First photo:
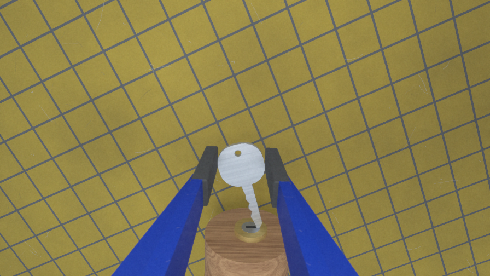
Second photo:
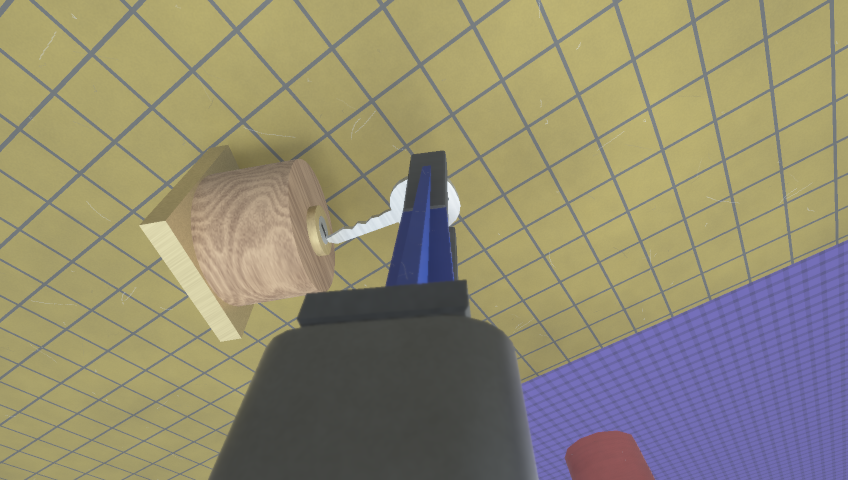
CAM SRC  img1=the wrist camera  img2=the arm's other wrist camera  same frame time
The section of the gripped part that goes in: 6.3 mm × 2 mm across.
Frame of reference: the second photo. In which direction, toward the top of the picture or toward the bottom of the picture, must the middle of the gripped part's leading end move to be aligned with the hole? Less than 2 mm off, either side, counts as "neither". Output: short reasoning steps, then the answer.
Leading end at (328, 239), hole at (323, 230)
Gap along the axis ≈ 0.5 mm
Pushed straight in, it lands at (327, 239)
Its miss has a component of 9.7 px toward the bottom of the picture
Scale that way ≈ 2.33 px/mm
Offset = 9.7 / 2.33 = 4.2 mm
Answer: Up
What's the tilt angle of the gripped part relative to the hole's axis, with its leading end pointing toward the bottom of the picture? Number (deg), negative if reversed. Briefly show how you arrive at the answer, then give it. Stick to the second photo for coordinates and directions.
Leading end at (328, 239)
50 mm back along its center line: (434, 200)
If it were straight, that would be at (442, 219)
The difference has a component of 19.9 px toward the top of the picture
At about 2.42 px/mm, that's 19.9 / 2.42 = 8.2 mm
Its rear end leans asin(8.2 / 50) = 9° that way, so its leading end points toward the bottom of the picture
Answer: 9
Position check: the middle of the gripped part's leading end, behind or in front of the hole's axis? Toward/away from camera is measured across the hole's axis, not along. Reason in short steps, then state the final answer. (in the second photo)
The second photo: leading end at (328, 239), hole at (323, 230)
The first photo: leading end at (258, 226), hole at (250, 227)
Let g be the gap along the axis, d the offset away from the second photo's camera, and s the offset downward in the second photo
s ≈ 4.2 mm
In the second photo it looks 1.2 mm out along the axis: 0.97 g + 0.26 d = 1.2
In the first photo it looks 4.9 mm across the axis (right is positive): 0.49 d + 0.87 s = 4.9
Solving: g = 0.6 mm, d = 2.5 mm
Answer: Behind
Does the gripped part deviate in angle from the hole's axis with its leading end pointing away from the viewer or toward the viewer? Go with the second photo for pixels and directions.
Away
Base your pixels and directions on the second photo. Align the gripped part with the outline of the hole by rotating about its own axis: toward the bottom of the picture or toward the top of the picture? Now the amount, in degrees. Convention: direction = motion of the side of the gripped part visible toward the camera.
Hard to tell from this view: somewhere between 27° up and 5° down. I'd look again from closer, or from another side.
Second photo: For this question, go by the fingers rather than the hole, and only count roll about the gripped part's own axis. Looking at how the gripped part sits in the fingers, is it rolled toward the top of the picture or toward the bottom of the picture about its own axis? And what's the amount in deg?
Hard to tell from this view: probably between 14° up and 18° down. I'd look again from closer, or from another side.
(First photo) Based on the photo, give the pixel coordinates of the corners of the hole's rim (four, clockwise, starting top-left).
(245, 225), (255, 226), (255, 228), (245, 228)
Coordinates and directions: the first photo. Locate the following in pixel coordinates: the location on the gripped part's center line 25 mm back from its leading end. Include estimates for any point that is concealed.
(249, 194)
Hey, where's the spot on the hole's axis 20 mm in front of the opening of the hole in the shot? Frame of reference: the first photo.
(251, 199)
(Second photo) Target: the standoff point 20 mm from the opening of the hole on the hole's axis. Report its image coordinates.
(369, 222)
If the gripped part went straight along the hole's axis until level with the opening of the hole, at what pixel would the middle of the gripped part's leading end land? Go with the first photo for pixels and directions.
(258, 227)
